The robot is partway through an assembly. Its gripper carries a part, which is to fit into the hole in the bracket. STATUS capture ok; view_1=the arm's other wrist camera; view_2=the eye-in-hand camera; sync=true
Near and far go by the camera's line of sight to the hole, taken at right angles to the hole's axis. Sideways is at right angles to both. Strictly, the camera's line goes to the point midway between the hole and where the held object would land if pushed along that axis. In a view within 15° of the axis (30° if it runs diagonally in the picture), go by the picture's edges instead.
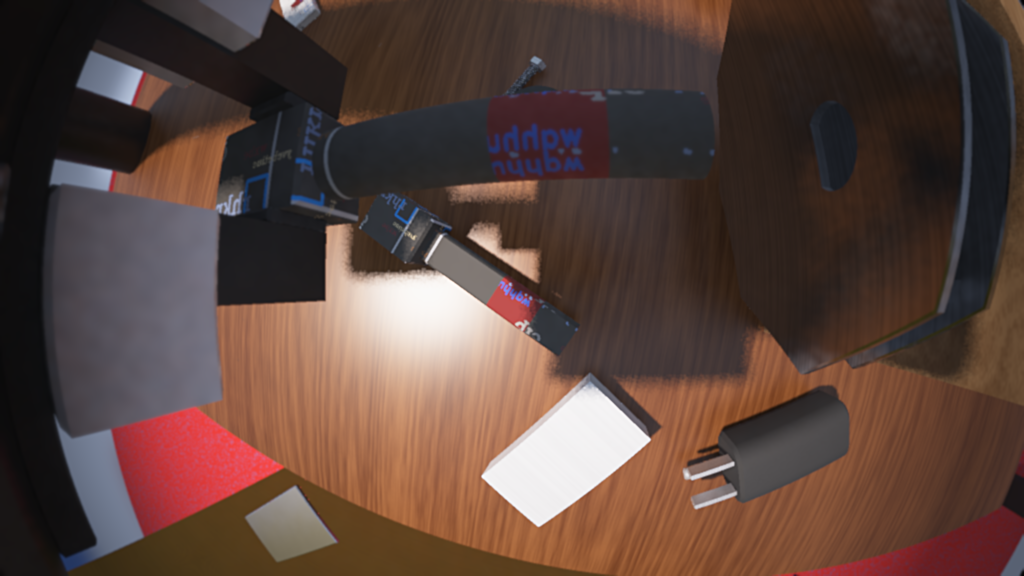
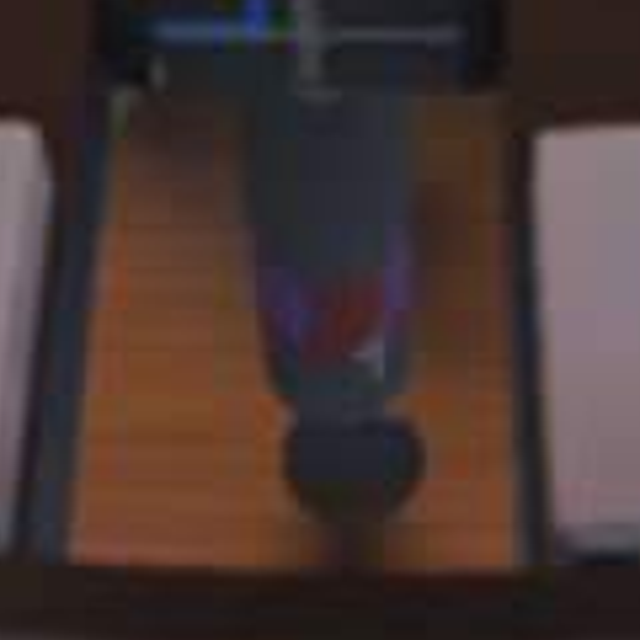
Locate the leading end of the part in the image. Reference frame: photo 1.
(700, 135)

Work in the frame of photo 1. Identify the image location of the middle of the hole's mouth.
(830, 145)

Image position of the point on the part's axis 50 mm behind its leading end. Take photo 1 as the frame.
(378, 156)

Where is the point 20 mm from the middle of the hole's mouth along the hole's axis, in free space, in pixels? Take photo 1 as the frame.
(724, 132)

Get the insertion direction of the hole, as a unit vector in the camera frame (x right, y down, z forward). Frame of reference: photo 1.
[0.98, 0.00, -0.22]

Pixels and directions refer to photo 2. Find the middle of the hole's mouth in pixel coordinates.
(352, 459)

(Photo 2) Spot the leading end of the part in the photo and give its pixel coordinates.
(337, 363)

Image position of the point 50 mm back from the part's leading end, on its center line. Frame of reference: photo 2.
(318, 63)

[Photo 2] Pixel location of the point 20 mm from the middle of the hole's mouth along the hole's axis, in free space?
(347, 380)

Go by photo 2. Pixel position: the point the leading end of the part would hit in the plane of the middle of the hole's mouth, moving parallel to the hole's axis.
(343, 460)

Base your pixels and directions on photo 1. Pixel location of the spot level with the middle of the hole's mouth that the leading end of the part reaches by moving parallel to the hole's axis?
(831, 150)

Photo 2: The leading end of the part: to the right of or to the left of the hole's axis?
Left

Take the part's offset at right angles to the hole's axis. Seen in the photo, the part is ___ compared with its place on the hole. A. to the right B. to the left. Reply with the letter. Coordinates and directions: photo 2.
B

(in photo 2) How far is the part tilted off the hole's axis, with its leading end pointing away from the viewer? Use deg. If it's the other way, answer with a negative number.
0

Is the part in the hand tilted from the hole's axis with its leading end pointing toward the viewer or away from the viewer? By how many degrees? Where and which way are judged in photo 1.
0 degrees

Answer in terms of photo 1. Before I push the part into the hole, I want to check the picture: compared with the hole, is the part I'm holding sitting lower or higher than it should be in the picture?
lower

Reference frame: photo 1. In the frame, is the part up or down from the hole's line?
It's down from the line in the frame.
